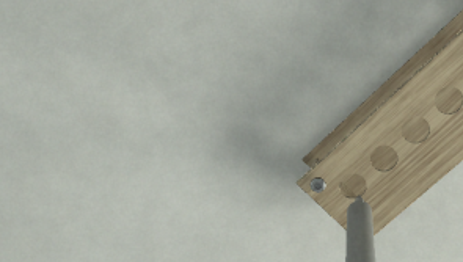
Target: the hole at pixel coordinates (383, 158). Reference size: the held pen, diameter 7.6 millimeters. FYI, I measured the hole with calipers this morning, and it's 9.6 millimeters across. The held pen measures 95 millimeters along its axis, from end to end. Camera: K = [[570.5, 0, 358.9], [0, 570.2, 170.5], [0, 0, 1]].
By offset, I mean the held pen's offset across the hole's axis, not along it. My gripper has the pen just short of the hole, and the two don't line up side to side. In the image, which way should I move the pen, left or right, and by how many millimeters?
Right, 9.5 mm

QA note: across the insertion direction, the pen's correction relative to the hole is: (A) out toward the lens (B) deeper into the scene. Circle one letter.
A
